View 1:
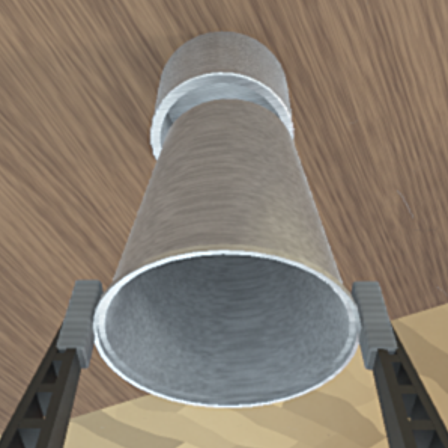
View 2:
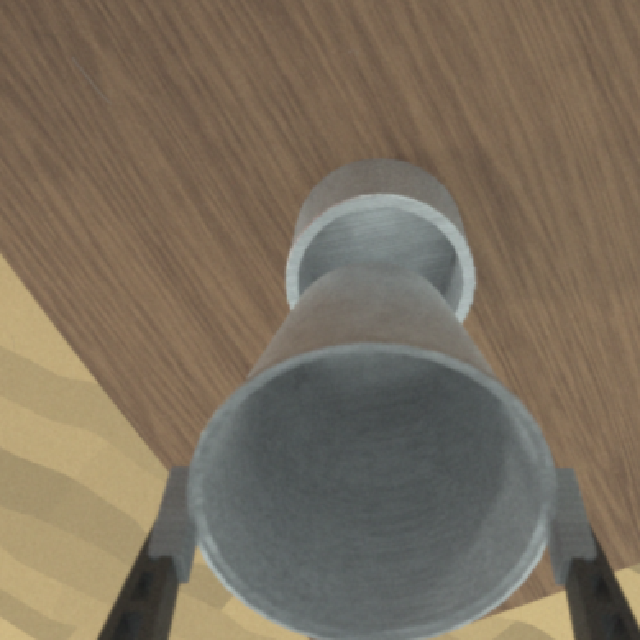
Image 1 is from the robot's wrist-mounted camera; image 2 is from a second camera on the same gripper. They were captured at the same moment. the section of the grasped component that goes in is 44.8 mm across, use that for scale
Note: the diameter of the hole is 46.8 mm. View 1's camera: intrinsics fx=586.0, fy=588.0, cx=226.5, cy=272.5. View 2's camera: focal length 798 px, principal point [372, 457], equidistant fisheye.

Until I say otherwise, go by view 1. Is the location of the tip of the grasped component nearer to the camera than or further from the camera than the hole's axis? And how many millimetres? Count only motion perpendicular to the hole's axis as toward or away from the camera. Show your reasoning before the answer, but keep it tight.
View 1: tip at [228, 156], hole at [222, 141]
View 2: tip at [371, 342], hole at [380, 284]
Let g be the gap along the axis, d the offset away from view 1's camera, and s the offset to the right in view 1
s ≈ 2.4 mm
In view 1 it looks 4.8 mm out along the axis: 0.52 g + 0.86 d - 0.01 s = 4.8
In view 2 it looks 15.1 mm out along the axis: 0.42 g - 0.91 d - 0.03 s = 15.1
Solving: g = 20.9 mm, d = -7.0 mm
Final answer: Nearer, 7.0 mm
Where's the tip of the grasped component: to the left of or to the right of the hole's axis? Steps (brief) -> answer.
Tip at [228, 156], hole at [222, 141]
Gap along the axis ≈ 21.0 mm
Pushed straight in, it lands at [228, 125]
Its miss has a component of 6.3 px to the right
Scale that way ≈ 2.69 px/mm
Offset = 6.3 / 2.69 = 2.3 mm
Final answer: Right
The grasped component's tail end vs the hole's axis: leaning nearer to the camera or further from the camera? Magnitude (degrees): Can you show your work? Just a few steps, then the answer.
If it were straight, the grasped component would be seen about 32° from end-on
It's seen about 37° from end-on
Its tail end leans 37 - 32 = 5° further from the camera, so its tip points nearer to the camera
Final answer: Further, 5°
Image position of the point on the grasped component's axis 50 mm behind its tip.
[227, 265]
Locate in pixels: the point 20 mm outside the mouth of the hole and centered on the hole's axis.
[221, 172]
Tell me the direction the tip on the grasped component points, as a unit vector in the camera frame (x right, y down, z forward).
[0.01, -0.75, 0.66]
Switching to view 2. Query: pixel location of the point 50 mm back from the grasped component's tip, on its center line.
[372, 439]
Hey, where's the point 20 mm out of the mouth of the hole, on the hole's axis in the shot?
[381, 316]
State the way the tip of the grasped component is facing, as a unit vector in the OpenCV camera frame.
[0.00, -0.53, 0.85]
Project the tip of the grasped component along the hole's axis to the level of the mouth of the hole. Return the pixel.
[371, 306]
